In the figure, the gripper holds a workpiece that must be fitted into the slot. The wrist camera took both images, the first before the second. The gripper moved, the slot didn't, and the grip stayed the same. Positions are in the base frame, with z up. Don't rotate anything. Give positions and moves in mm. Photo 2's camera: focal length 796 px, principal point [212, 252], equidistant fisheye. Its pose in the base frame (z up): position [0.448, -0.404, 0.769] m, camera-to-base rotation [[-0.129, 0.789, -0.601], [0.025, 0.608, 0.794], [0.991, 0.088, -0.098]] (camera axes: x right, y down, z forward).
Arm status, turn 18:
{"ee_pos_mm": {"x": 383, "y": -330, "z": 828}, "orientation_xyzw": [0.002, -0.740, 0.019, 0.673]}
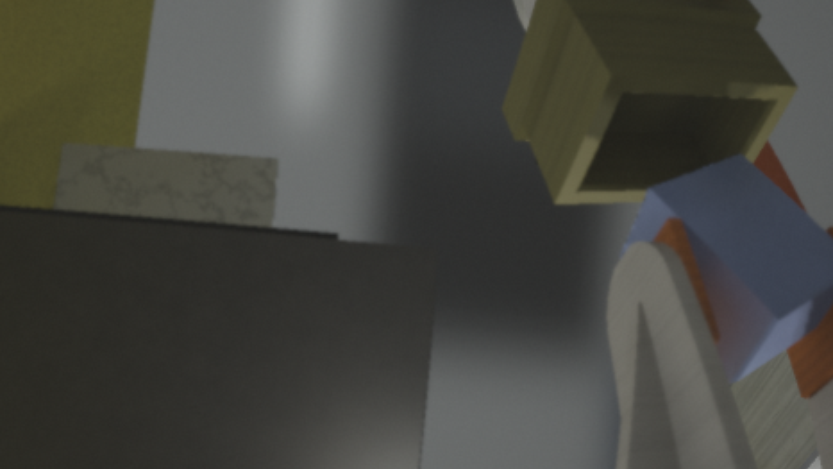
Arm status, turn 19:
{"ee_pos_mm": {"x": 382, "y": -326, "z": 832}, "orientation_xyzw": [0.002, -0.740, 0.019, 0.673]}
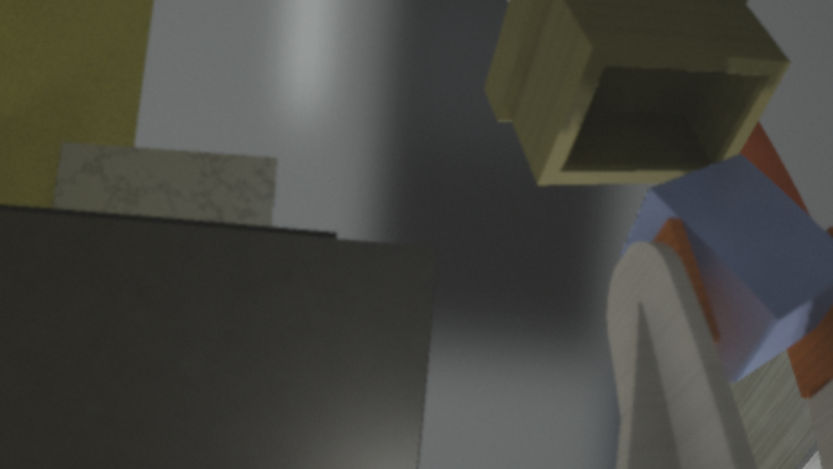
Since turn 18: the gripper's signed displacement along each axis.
{"x": -1, "y": 4, "z": 4}
